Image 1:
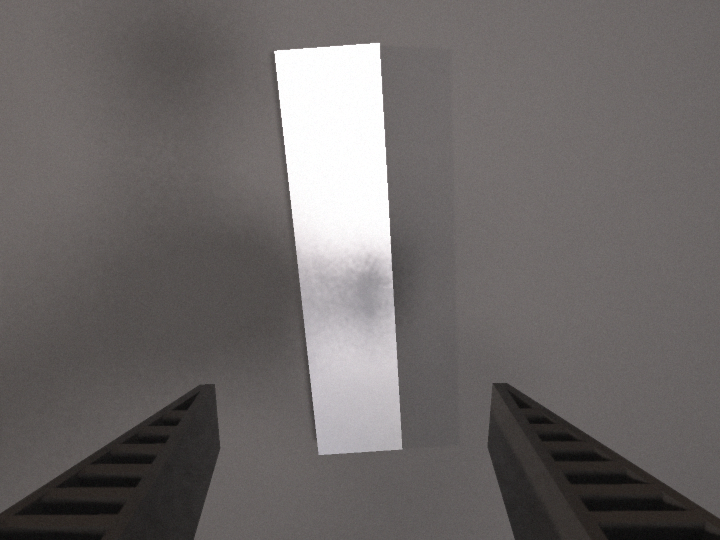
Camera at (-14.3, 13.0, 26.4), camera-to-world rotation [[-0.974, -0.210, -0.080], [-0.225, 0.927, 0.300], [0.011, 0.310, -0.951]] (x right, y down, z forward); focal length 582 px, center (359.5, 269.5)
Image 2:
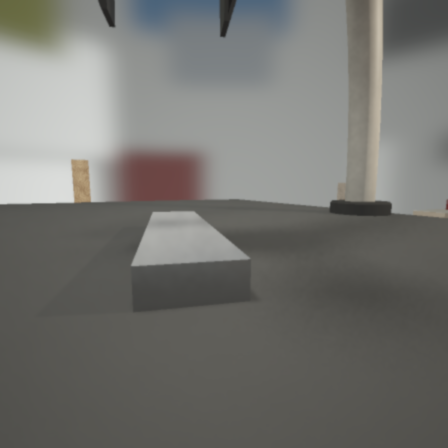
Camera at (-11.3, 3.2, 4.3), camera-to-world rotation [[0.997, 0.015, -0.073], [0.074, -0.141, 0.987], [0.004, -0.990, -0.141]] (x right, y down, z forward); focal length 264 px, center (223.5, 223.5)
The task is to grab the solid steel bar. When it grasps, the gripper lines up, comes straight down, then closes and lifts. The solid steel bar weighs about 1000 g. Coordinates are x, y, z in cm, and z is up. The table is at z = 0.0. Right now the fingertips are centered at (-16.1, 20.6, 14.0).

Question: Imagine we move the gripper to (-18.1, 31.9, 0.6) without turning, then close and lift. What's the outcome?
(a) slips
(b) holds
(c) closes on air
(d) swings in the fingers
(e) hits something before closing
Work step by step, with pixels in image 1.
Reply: Open fingertips: (281, 467) and (407, 466)
Their height above the table: 0.6 cm
Way in: clear.
Between the pads: nothing. They close 0.6 cm to the side of it.
Answer: c

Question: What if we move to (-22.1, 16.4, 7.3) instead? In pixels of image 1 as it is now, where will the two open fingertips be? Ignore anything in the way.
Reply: (458, 238) and (652, 237)

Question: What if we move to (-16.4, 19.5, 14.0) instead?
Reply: (240, 381) and (518, 380)
